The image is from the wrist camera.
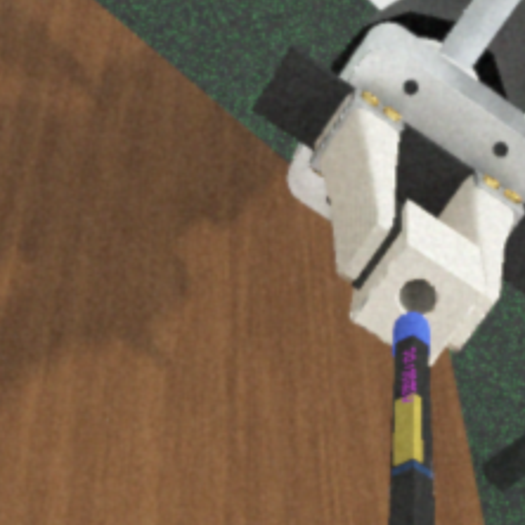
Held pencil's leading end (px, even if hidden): (411, 328)
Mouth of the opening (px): (417, 298)
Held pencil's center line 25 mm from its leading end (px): (411, 370)
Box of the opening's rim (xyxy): [398, 279, 436, 316]
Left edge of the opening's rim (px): (398, 298)
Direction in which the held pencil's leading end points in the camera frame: [-0.01, -0.32, 0.95]
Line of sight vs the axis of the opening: 18°
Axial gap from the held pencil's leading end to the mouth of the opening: 16.1 mm
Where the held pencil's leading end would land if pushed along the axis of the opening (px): (411, 304)
